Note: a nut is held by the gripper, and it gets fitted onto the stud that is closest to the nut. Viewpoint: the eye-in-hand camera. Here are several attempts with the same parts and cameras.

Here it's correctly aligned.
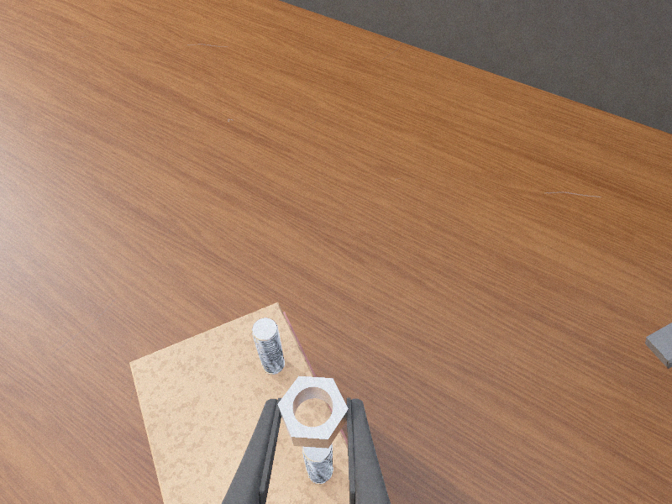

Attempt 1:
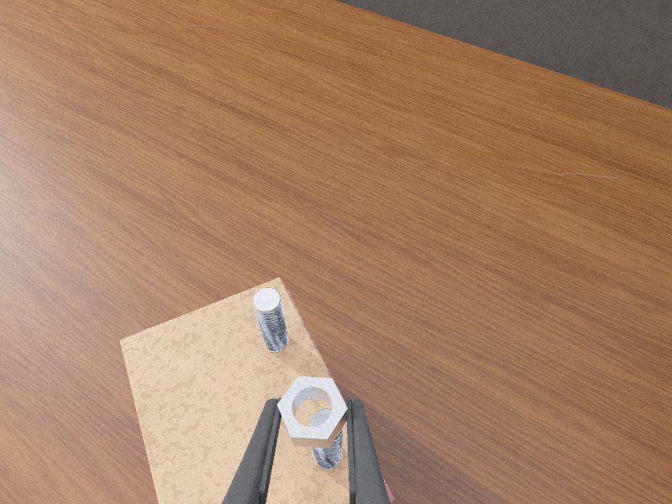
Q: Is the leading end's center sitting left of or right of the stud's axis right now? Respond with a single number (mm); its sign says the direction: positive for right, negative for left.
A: -3.0
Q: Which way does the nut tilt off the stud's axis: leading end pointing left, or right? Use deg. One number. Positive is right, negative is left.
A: 2
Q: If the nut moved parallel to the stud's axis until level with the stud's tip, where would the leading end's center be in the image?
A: [315, 425]
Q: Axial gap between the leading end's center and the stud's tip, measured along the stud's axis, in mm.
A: 7.5 mm

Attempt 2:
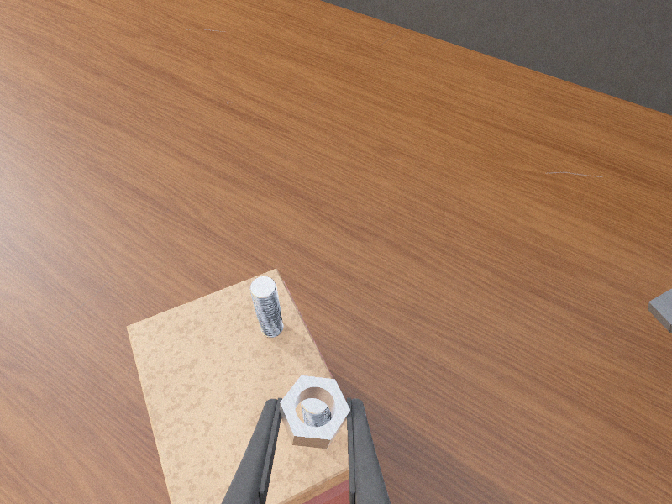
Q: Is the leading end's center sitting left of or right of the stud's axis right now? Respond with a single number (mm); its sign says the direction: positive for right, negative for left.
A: -1.6
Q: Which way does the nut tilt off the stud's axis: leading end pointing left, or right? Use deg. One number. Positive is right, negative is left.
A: -7
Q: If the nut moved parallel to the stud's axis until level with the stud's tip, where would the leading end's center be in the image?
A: [314, 435]
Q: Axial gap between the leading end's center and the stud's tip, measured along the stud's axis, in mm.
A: 16.6 mm

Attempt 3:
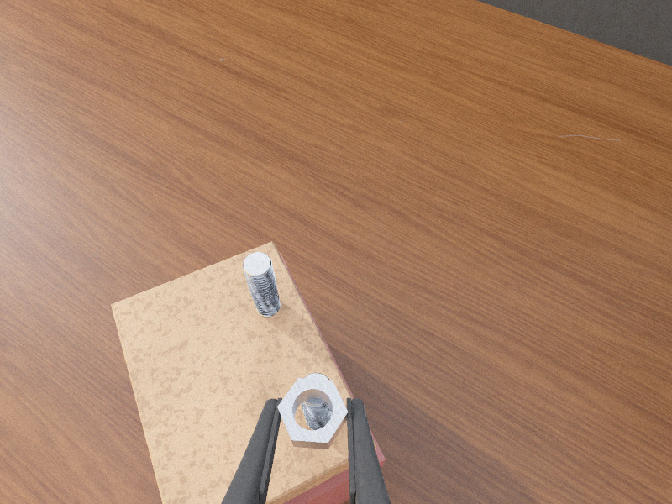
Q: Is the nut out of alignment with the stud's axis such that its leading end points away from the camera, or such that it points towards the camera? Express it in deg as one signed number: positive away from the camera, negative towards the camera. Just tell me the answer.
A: 0
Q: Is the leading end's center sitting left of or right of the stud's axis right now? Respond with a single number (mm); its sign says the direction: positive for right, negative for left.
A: -1.6
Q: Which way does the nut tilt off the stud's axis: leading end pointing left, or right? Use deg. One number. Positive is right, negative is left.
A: 0
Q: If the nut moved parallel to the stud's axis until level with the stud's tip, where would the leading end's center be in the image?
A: [314, 418]
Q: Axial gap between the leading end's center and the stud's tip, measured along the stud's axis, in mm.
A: 1.5 mm

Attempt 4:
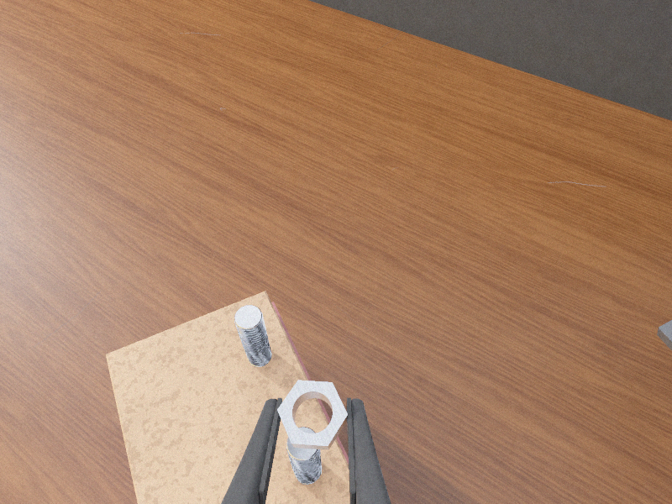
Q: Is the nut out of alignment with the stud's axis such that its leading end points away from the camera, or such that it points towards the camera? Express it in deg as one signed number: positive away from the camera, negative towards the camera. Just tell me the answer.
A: 8
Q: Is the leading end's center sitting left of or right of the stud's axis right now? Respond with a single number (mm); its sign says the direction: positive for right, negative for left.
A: 4.3
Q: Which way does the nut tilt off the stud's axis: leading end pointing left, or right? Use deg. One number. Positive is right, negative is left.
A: 2
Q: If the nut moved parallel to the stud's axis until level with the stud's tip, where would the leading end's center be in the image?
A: [315, 432]
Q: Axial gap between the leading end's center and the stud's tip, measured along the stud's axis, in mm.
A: 12.8 mm

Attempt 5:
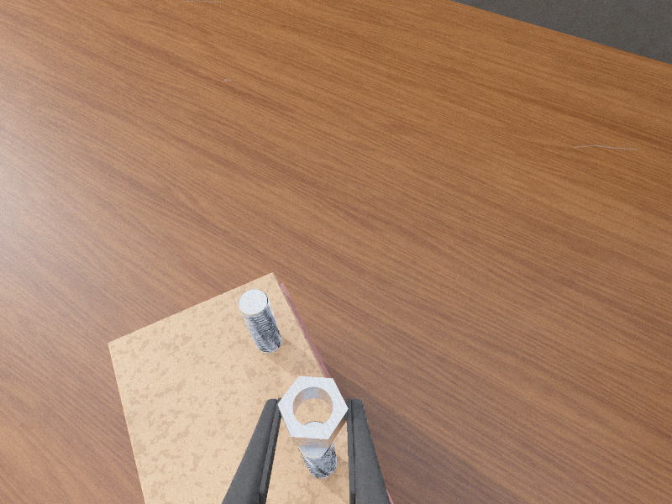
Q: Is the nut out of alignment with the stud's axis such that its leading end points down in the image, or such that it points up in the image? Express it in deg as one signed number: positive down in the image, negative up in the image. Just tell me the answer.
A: 3
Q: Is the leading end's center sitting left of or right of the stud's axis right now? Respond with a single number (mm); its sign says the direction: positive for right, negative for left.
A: -0.2
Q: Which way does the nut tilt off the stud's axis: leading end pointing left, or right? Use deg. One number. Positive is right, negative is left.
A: -2
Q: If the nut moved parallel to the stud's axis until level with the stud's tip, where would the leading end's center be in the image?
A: [314, 417]
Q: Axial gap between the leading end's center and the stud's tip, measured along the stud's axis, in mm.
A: Can't tell exactly when looking along the axis: about 0 to 4 mm. A look from the side would help.

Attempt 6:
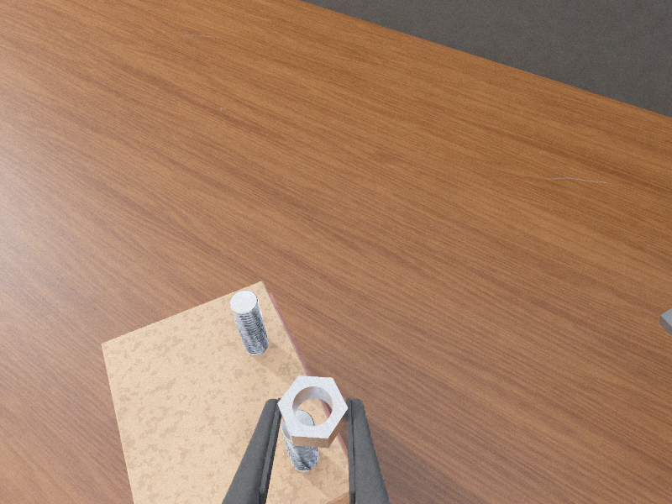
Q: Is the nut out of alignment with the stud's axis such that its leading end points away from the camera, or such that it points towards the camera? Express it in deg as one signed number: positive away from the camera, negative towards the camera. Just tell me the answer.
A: 0
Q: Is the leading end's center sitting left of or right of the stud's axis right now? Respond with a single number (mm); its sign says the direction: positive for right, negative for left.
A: 4.9
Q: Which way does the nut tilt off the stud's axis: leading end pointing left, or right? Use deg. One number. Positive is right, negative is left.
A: 0
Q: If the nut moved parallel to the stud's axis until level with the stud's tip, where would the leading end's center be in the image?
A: [315, 426]
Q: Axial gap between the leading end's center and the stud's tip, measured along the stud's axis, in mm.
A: 8.1 mm

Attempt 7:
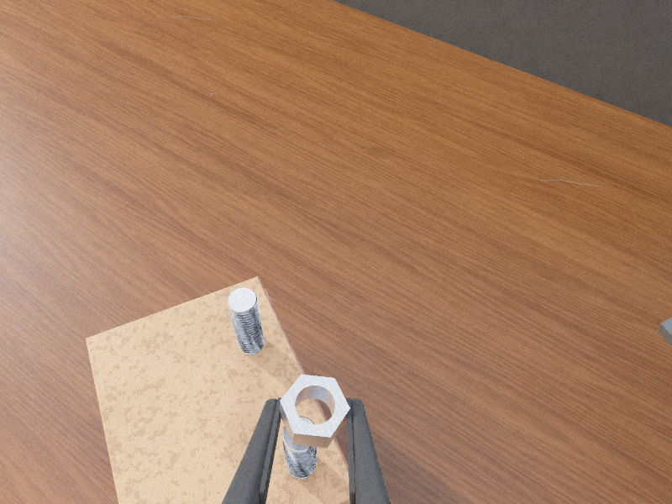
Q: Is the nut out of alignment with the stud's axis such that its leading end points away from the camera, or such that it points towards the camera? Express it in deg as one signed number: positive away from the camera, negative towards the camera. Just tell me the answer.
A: -3
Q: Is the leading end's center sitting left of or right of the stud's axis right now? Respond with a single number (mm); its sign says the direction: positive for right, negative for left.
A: 3.5
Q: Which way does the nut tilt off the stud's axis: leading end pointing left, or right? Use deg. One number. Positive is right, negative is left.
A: -4
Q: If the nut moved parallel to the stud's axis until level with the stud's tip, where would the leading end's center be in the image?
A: [312, 419]
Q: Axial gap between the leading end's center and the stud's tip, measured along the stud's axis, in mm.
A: 2.6 mm
